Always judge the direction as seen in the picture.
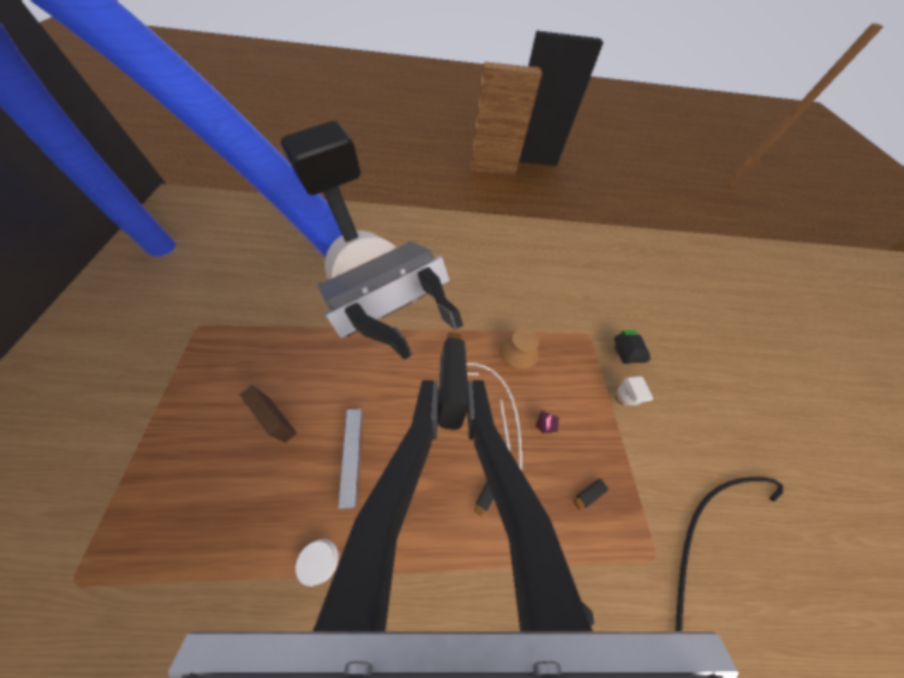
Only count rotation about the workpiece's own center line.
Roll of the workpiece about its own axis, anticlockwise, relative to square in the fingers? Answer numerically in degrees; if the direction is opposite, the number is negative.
-12
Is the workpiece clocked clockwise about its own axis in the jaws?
yes
